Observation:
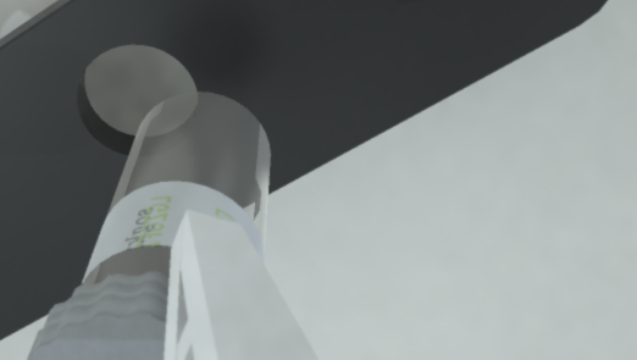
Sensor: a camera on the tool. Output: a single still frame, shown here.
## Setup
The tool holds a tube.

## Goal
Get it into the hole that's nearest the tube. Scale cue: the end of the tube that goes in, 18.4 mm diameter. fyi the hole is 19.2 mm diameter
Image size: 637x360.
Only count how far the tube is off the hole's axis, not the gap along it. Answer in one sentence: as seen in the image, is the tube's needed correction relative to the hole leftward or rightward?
Its needed correction is leftward.
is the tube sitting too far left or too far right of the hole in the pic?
too far right
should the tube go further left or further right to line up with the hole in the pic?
further left
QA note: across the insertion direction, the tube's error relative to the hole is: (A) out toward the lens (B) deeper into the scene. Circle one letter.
A
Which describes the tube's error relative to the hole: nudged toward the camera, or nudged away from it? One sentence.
It's nudged toward the camera.
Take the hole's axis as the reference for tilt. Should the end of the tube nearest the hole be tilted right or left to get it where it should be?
left
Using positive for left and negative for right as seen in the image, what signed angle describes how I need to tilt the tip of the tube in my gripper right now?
3°
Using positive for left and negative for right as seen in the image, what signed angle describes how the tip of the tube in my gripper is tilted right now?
-3°
